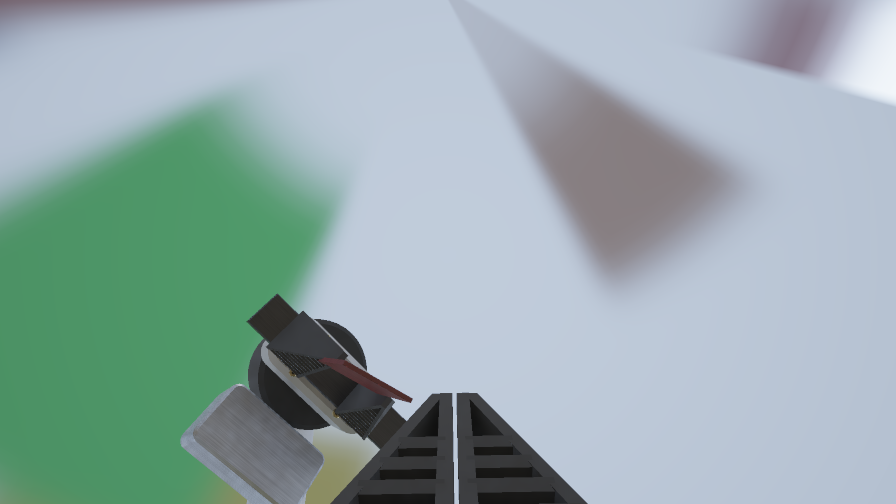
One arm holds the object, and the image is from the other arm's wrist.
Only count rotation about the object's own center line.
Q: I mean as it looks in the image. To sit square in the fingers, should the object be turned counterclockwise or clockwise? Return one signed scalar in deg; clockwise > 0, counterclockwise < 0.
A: 14
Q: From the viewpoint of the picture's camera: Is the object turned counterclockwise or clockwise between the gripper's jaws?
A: Counterclockwise
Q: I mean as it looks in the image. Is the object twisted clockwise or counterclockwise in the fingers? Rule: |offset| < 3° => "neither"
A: Counterclockwise
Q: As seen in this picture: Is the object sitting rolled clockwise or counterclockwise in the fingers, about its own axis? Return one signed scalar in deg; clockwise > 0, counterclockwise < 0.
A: -14
